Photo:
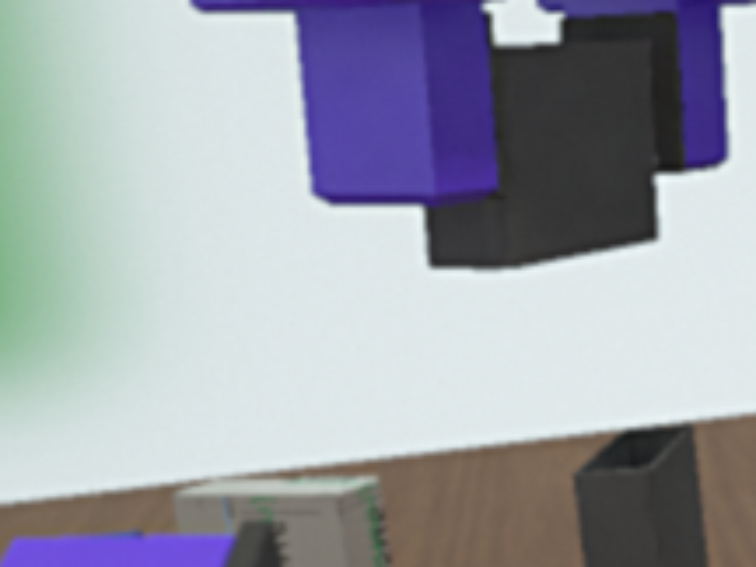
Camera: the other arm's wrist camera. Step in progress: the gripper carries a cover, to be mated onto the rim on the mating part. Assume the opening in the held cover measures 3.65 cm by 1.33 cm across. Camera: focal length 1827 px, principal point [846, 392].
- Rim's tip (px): [636, 447]
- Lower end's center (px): [549, 253]
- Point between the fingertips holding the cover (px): [540, 186]
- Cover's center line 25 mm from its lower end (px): [536, 72]
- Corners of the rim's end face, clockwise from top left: [569, 476], [623, 428], [695, 422], [650, 470]
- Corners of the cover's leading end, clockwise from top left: [415, 269], [583, 238], [669, 239], [509, 271]
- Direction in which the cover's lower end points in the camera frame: [0.04, 0.98, 0.18]
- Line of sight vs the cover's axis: 84.4°
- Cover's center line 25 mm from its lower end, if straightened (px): [527, 73]
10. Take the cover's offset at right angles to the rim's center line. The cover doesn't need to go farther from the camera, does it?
Yes, it does.
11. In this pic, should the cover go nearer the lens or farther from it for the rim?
Farther
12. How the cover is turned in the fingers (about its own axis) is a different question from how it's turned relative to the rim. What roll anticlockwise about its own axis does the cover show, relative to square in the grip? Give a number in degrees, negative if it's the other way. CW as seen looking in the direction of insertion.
2.7
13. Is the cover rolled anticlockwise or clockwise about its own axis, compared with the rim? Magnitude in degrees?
Clockwise, 21.2°
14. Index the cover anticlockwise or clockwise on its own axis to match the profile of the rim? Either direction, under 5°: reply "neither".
Anticlockwise
